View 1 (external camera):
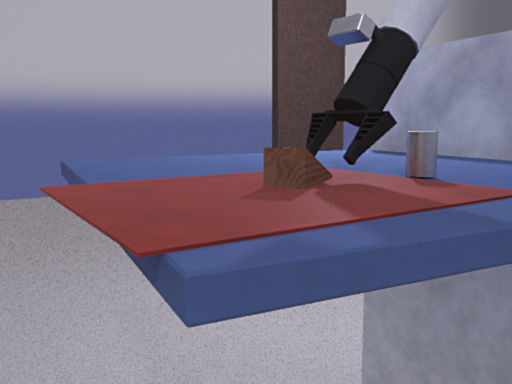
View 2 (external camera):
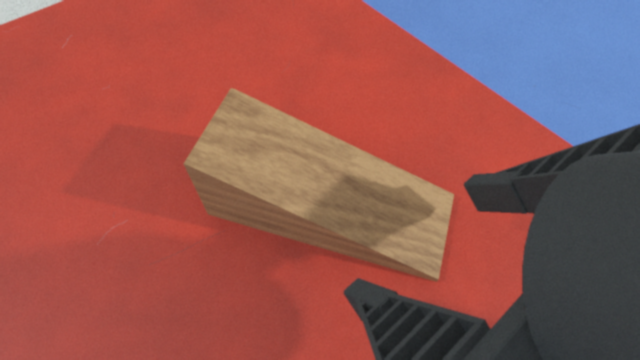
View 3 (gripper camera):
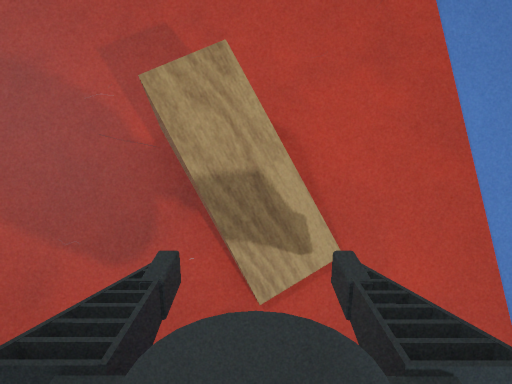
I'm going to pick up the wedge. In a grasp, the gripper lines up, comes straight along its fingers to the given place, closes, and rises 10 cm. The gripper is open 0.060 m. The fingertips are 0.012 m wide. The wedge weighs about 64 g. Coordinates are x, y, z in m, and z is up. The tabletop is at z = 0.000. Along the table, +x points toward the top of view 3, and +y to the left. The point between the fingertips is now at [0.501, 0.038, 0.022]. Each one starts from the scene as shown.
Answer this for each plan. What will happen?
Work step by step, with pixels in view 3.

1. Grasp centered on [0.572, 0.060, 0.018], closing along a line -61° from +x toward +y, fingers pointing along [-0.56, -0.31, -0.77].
Open fingertips: [154, 149] and [263, 101]
Their height above the table: 0.018 m
Way in: clear.
The fingers overlap it by 0.033 m from their tips.
Width at the pads: 0.044 m
Once gripped, the pads press on it head-on.
Weight: about 64 g
Center of mass: [226, 149]
The pads can hold that.
Answer: It's held firmly, and lifts cleanly.

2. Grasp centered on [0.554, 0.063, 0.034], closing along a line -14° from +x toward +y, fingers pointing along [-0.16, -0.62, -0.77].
Open fingertips: [173, 199] and [217, 85]
Their height above the table: 0.034 m
Way in: a finger hits the wedge at [189, 57].
Answer: A finger hits the wedge on the way in.

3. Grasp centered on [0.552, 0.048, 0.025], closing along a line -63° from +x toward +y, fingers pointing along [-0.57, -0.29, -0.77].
Open fingertips: [170, 180] and [290, 128]
Their height above the table: 0.025 m
Way in: clear.
The fingers overlap it by 0.010 m from their tips.
Width at the pads: 0.044 m
Once gripped, the pads press on it about 5° from head-on.
Weight: about 64 g
Center of mass: [226, 149]
The pads can hold that.
Answer: It's held firmly, and lifts cleanly.
